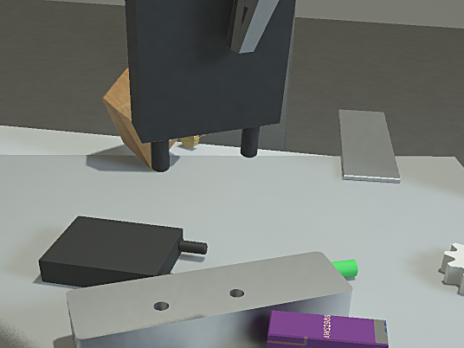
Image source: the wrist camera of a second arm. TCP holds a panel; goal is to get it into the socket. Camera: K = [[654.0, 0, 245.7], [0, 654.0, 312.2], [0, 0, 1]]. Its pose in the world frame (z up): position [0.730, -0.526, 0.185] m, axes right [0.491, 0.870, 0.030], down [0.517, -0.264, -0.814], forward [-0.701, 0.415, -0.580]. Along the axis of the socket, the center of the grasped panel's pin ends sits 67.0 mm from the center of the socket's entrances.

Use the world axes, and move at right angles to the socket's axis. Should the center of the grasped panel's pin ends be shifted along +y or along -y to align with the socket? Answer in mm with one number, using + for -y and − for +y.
-1.1
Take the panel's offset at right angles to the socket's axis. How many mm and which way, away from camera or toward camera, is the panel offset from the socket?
8.5 mm toward the camera.
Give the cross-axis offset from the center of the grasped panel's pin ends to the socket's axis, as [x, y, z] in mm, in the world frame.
[-8.9, 1.1, 0.0]
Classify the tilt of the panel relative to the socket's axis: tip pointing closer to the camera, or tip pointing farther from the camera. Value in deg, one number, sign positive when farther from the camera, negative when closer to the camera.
11.6
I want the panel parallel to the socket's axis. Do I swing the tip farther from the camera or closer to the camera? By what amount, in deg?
11.6° closer
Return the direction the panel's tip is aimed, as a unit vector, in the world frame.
[-0.20, 0.05, -0.98]
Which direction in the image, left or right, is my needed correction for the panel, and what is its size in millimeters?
Left, 2.9 mm
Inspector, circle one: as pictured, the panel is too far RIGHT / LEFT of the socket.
Right
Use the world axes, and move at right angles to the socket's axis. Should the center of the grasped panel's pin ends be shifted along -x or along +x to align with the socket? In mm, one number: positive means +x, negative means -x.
-8.9
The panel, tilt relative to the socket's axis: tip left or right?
left
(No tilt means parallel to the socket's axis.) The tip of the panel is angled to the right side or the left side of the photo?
It is angled to the left side.
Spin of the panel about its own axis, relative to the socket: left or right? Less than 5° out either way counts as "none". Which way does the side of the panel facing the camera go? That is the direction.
none
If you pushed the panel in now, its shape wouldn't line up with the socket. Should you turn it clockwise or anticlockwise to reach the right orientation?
Turn it clockwise.
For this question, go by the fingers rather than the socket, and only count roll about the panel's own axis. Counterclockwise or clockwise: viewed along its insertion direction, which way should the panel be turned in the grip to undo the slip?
It should be turned counterclockwise in the grip.
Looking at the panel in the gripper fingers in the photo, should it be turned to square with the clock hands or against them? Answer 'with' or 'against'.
against
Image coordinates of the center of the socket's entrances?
[199, 299]
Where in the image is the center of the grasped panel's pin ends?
[205, 160]
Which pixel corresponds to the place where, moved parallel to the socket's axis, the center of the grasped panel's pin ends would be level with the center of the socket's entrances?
[206, 310]
